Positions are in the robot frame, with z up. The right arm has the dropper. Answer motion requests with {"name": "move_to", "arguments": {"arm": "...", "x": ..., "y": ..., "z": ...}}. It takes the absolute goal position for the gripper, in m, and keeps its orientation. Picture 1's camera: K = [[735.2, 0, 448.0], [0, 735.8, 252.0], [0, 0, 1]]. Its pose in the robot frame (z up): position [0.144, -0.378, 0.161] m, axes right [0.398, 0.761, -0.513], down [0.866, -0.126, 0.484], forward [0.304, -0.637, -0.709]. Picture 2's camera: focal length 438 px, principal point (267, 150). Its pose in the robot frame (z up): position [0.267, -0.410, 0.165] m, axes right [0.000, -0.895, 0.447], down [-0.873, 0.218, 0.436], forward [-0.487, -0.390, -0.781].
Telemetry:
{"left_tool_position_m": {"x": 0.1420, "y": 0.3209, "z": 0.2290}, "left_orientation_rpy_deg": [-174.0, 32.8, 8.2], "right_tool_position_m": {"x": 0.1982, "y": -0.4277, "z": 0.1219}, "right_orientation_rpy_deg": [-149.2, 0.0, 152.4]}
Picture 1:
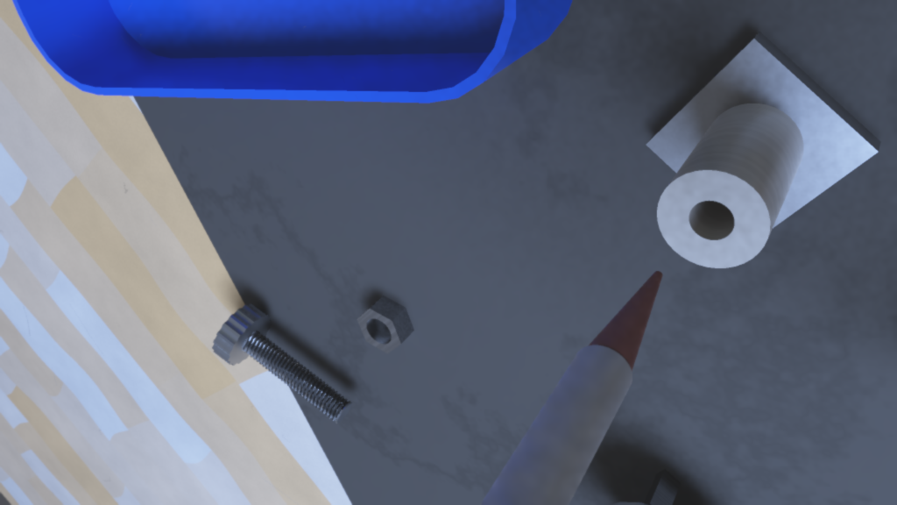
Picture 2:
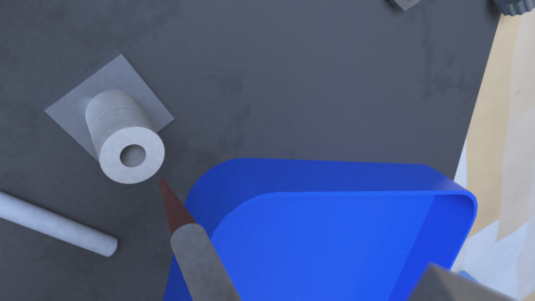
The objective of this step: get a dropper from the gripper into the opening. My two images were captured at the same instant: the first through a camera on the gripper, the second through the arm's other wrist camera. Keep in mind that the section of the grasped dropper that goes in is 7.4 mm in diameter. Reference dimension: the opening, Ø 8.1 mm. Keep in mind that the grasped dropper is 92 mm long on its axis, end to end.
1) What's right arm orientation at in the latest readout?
[-149.2, 0.0, 152.4]
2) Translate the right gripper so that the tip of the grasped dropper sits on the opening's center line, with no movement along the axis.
{"name": "move_to", "arguments": {"arm": "right", "x": 0.1981, "y": -0.4234, "z": 0.1219}}
